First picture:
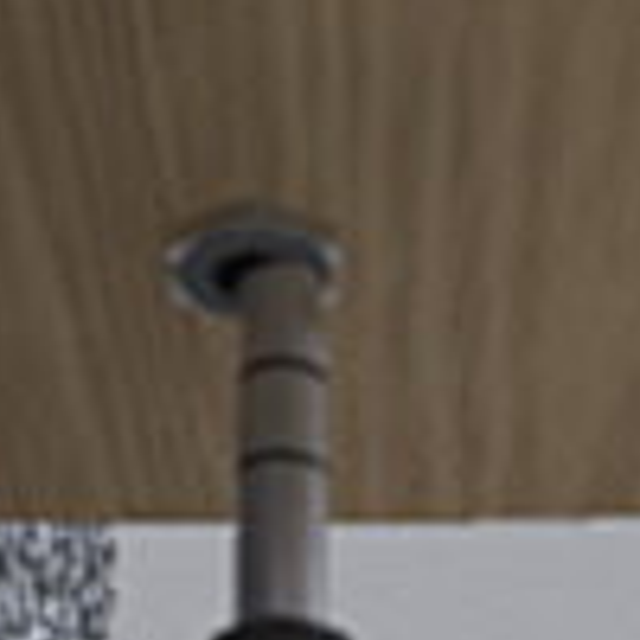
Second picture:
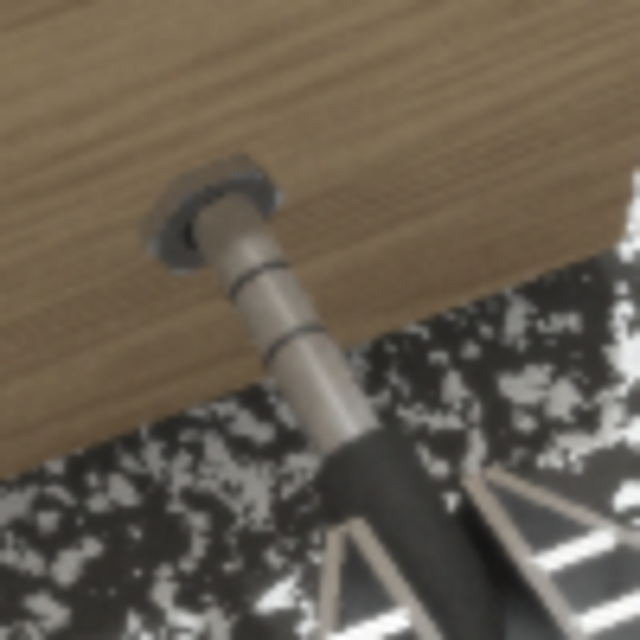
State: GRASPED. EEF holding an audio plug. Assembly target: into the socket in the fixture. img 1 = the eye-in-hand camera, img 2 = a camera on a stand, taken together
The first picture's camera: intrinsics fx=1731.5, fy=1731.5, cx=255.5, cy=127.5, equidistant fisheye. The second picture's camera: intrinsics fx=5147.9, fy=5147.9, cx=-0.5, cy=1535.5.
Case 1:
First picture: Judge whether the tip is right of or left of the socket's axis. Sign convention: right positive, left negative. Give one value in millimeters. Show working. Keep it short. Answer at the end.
Tip at (282, 277), socket at (253, 275)
Gap along the axis ≈ 0.2 mm
Pushed straight in, it lands at (282, 275)
Its miss has a component of 28.8 px right
Scale that way ≈ 13.19 px/mm
Offset = 28.8 / 13.19 = 2.2 mm
Final answer: +2.2
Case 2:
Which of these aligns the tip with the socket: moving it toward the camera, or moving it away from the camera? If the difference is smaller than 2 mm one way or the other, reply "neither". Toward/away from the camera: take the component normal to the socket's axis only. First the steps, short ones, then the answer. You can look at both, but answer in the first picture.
The first picture: tip at (282, 277), socket at (253, 275)
The second picture: tip at (217, 210), socket at (215, 223)
Let g be the gap along the axis, d the offset away from the first picture's camera, and s the offset to the right in the first picture
s ≈ 2.2 mm
In the first picture it looks 0.1 mm out along the axis: 0.83 g + 0.56 d - 0.01 s = 0.1
In the second picture it looks 0.7 mm across the axis (right is positive): 0.93 d + 0.37 s = 0.7
Solving: g = 0.2 mm, d = -0.1 mm
Final answer: neither
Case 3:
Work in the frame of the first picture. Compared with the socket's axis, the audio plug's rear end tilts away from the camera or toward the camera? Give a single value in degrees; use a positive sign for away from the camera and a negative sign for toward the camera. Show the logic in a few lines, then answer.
Tip at (282, 277)
20 mm back along its center line: (281, 514)
If it were straight, that would be at (281, 514)
The difference has a component of 0.0 px away from the camera
At about 6.34 px/mm, that's 0.0 / 6.34 = 0.0 mm
Its rear end leans asin(0.0 / 20) = 0° that way
Final answer: 0
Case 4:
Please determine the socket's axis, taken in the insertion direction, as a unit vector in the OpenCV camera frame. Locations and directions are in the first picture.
[0.01, -0.78, 0.63]
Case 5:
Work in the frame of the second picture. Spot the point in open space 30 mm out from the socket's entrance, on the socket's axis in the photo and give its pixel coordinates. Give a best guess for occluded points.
(358, 475)
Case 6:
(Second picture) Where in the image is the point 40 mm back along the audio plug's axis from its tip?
(410, 549)
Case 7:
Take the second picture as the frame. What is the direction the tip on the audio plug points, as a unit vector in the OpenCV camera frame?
[-0.42, -0.84, 0.34]
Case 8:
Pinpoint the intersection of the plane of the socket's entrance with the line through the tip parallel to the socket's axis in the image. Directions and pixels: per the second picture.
(216, 208)
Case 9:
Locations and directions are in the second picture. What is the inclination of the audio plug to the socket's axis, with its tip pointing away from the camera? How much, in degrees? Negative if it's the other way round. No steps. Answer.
0
